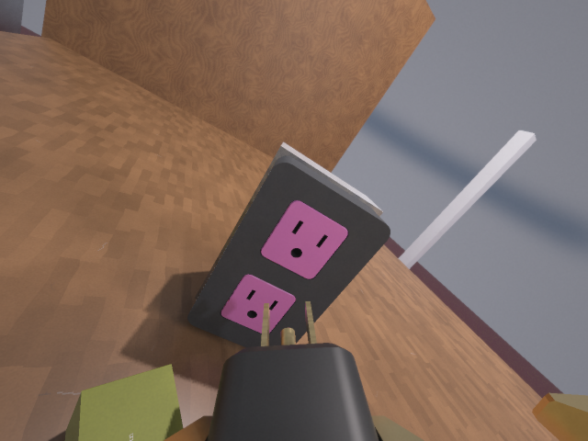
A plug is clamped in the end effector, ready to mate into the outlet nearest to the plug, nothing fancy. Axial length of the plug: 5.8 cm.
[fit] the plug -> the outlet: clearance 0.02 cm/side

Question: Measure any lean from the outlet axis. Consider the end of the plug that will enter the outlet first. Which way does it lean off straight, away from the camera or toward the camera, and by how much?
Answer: Toward the camera, 5°

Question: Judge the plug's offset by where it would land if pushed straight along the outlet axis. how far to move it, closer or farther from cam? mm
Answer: closer, 10.2 mm

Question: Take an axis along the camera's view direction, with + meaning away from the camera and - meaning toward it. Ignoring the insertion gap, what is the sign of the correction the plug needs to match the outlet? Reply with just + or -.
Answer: -

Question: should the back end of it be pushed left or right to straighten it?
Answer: left

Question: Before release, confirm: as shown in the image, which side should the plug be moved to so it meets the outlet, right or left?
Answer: Right

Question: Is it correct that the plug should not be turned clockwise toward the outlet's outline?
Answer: No
